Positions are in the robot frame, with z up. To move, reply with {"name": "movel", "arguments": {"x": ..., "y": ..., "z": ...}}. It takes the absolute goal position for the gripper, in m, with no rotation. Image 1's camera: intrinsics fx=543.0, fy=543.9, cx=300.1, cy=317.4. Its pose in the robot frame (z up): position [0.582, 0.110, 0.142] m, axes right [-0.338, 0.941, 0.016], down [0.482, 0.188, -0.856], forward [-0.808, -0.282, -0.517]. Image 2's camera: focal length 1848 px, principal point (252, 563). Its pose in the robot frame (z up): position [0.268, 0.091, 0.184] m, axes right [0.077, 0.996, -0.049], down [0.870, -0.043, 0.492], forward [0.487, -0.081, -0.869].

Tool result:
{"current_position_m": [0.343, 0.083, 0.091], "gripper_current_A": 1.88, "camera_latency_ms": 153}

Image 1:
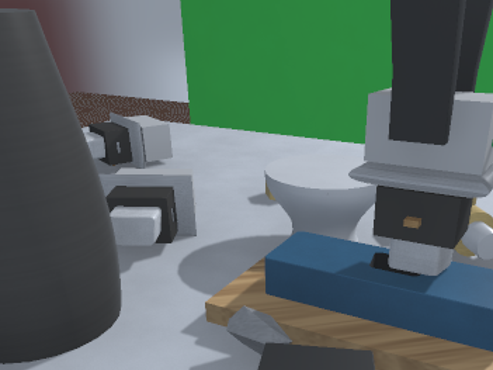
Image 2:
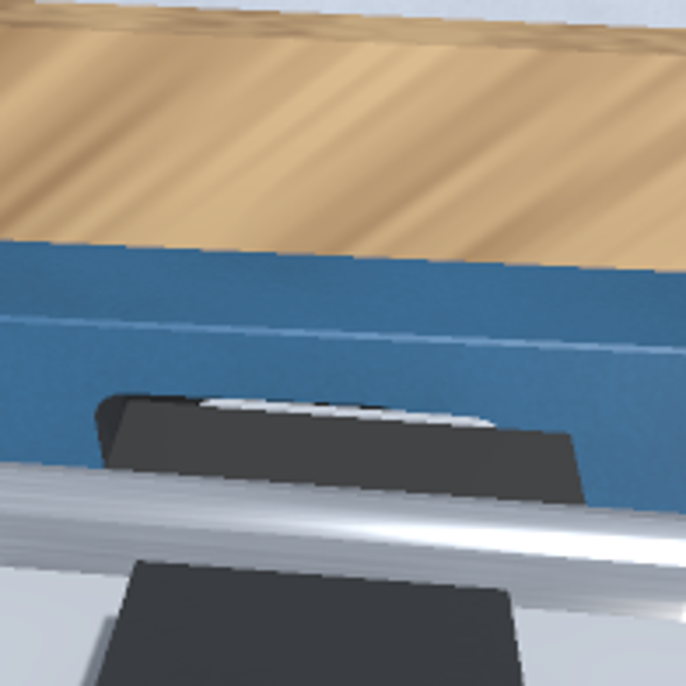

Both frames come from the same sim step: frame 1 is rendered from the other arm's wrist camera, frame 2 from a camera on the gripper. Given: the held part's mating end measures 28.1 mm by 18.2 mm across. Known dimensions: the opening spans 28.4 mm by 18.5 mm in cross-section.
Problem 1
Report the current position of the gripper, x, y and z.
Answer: [0.343, 0.083, 0.091]
